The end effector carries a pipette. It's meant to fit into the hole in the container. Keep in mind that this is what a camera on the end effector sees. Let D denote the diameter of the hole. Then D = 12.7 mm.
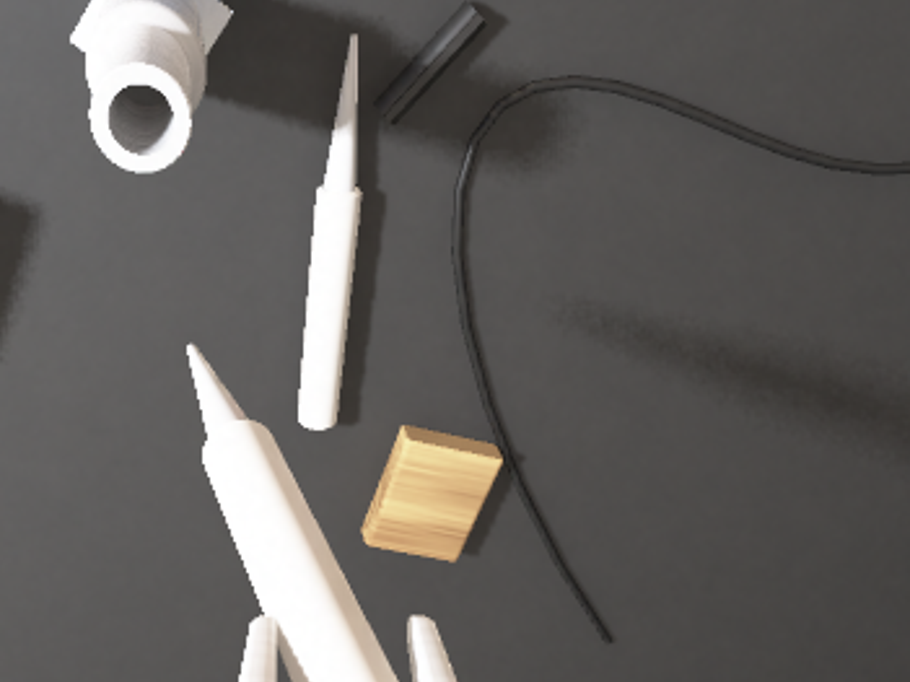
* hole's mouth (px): (141, 120)
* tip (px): (191, 348)
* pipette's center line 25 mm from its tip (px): (218, 407)
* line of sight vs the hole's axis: 13°
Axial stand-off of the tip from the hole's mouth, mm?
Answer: Can't tell exactly when looking along the axis: about 0 to 19 mm. A look from the side would help.
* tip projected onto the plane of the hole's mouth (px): (191, 332)
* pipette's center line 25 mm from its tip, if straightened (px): (193, 403)
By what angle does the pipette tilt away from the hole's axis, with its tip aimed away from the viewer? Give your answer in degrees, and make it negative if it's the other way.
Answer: -2
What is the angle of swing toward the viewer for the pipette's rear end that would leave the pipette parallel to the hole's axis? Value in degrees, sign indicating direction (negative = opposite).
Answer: 2
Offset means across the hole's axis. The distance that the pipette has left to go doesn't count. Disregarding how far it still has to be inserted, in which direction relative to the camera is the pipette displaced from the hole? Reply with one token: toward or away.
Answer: away
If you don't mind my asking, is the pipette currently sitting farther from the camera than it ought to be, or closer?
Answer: farther
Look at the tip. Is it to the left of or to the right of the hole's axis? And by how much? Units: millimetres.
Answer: 10.7 mm right
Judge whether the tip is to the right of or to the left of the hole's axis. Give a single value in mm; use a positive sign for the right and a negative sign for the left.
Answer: 10.7
